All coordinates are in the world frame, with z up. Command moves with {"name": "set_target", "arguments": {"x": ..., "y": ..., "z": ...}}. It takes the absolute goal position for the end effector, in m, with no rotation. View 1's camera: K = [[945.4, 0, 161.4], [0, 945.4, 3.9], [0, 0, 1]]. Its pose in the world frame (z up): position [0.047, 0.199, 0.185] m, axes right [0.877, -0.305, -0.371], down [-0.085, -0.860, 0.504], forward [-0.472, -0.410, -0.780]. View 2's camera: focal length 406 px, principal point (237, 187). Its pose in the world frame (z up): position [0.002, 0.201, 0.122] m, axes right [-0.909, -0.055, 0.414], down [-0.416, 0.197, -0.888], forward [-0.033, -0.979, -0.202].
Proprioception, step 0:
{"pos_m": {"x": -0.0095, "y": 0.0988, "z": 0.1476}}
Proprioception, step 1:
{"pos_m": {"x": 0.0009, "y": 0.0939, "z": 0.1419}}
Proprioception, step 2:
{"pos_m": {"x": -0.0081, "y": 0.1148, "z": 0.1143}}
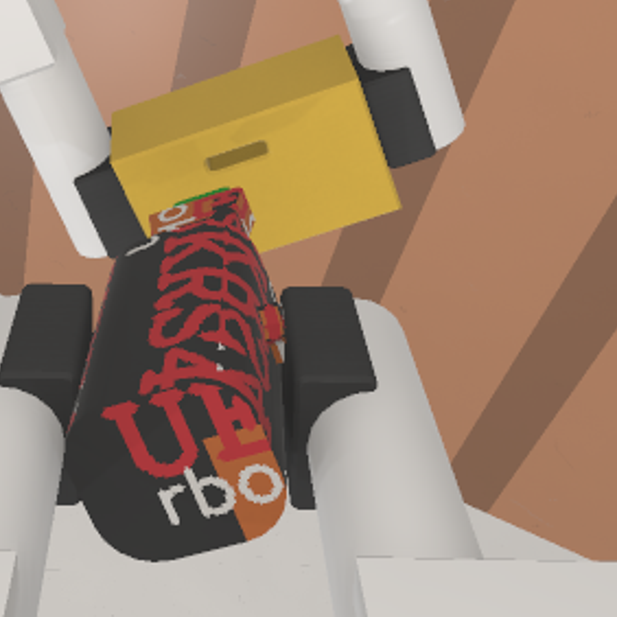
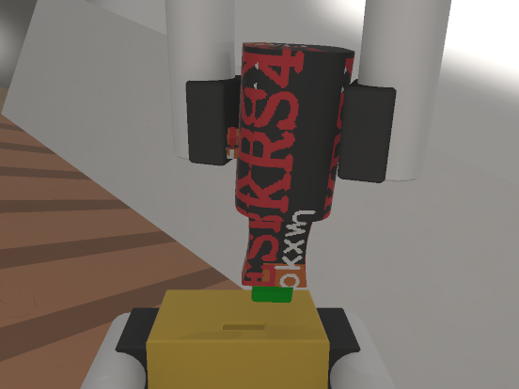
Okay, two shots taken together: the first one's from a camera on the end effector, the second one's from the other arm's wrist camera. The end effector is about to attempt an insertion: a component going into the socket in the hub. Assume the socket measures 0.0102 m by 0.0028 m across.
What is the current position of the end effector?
{"x": -0.0081, "y": 0.1148, "z": 0.1143}

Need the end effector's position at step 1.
{"x": 0.0009, "y": 0.0939, "z": 0.1419}

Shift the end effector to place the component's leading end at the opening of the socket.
{"name": "set_target", "arguments": {"x": -0.0046, "y": 0.1165, "z": 0.1058}}
